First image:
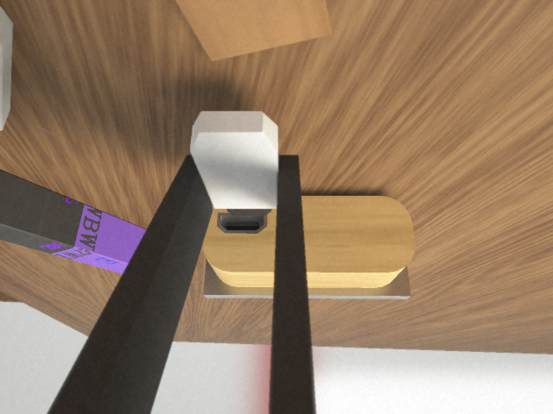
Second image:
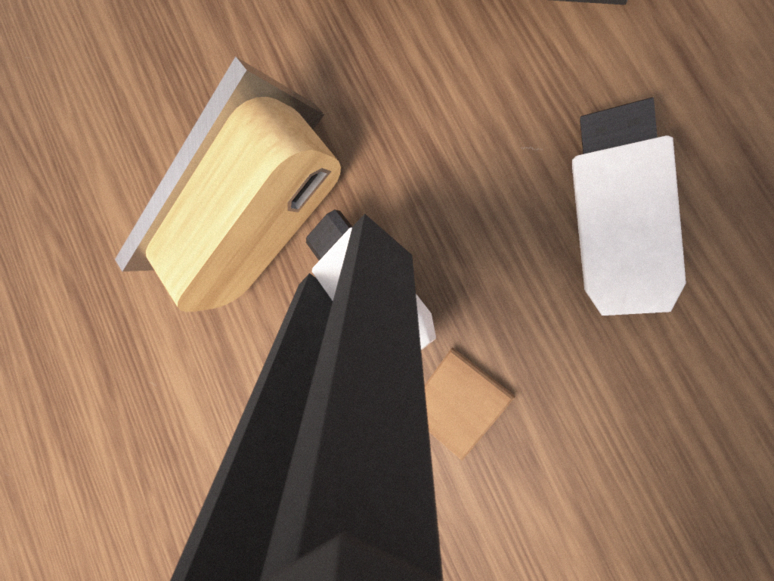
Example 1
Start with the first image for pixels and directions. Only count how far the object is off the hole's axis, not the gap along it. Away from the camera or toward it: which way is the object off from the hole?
toward
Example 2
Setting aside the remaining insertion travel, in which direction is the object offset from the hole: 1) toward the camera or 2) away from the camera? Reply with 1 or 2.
1
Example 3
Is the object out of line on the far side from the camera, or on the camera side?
On the camera side, 1.0 mm.
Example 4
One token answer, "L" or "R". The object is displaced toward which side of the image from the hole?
R
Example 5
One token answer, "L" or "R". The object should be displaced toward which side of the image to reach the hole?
L
